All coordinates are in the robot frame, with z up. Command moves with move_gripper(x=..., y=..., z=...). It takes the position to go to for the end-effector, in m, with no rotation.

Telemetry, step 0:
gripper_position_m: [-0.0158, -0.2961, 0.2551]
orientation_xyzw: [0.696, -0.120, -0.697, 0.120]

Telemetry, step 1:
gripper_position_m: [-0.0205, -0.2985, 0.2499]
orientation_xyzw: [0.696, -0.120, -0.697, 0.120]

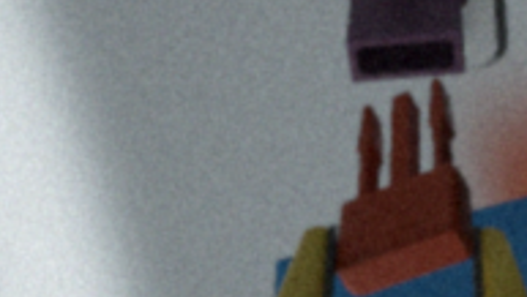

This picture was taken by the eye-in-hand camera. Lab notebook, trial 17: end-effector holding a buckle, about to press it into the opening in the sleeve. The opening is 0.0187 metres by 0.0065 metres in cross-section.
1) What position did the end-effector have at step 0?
[-0.0158, -0.2961, 0.2551]
